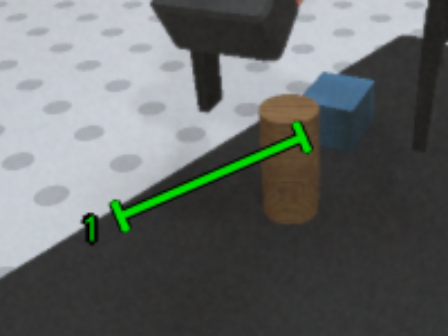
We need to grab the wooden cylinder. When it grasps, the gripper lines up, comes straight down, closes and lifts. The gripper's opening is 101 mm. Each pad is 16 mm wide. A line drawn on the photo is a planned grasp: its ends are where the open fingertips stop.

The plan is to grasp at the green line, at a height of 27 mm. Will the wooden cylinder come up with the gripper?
No
